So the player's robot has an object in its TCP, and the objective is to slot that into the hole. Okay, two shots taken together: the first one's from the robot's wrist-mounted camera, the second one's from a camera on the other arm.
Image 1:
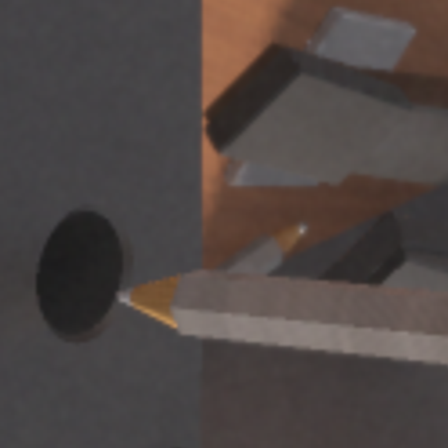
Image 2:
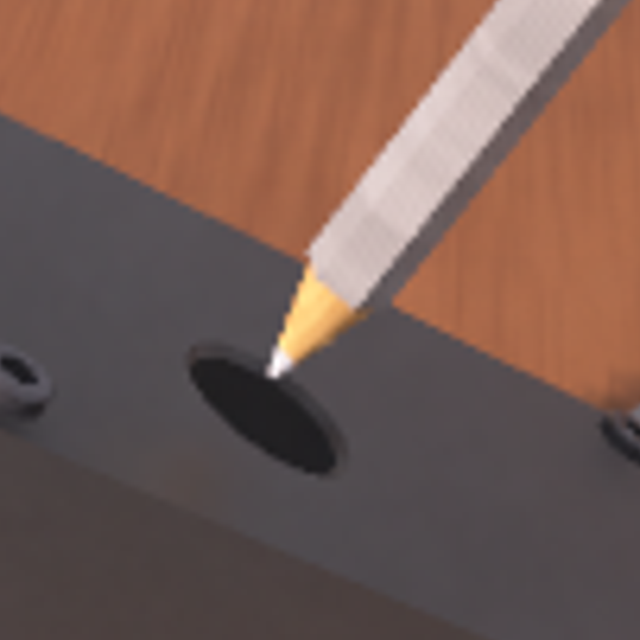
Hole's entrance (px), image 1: (86, 272)
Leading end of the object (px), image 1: (119, 294)
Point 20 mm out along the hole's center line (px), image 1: (218, 285)
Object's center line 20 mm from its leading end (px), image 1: (261, 308)
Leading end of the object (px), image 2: (272, 374)
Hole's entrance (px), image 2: (268, 407)
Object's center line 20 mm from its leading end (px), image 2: (419, 186)
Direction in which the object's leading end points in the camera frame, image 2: [-0.55, 0.73, 0.41]
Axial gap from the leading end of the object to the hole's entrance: 3.6 mm
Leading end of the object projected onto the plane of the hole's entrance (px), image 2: (248, 408)
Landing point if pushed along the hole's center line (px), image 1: (96, 292)
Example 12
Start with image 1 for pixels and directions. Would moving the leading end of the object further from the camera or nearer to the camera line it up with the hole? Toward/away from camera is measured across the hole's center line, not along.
Nearer
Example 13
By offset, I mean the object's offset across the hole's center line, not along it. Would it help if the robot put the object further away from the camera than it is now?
No
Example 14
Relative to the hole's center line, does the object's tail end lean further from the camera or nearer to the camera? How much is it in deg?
Further, 5 deg
